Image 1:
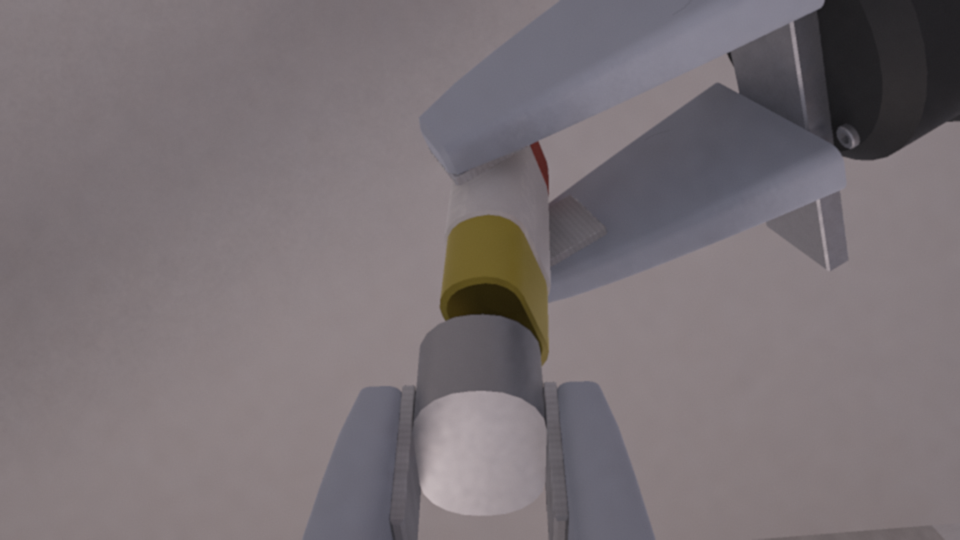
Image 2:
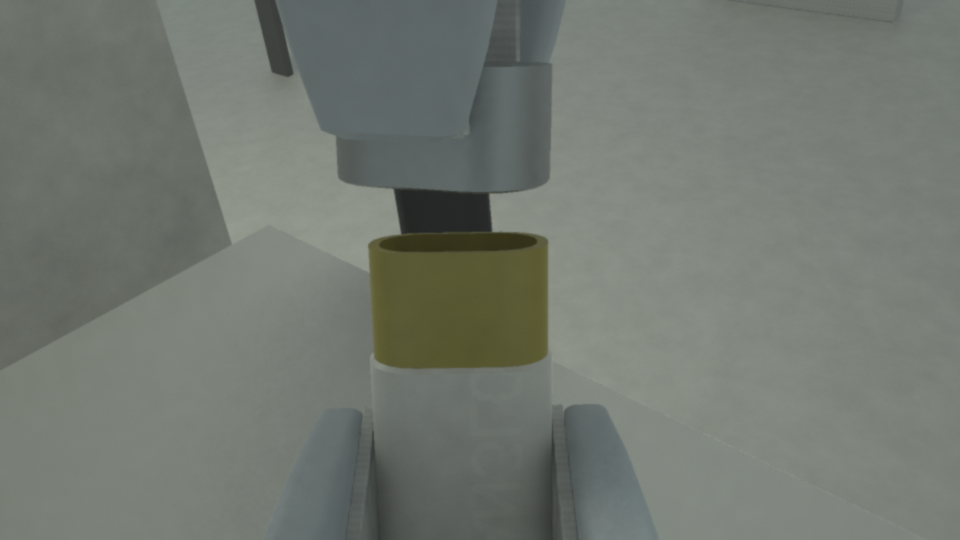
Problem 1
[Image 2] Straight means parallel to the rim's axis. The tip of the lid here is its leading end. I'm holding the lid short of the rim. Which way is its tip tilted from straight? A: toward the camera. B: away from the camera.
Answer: B
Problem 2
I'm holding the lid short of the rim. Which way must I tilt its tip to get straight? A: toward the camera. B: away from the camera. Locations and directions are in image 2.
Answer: A
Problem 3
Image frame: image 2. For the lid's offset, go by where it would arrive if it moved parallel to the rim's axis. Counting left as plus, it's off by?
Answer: 2 mm
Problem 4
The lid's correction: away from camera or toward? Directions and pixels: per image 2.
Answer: Toward the camera.
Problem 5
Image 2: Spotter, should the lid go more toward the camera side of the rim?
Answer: Yes
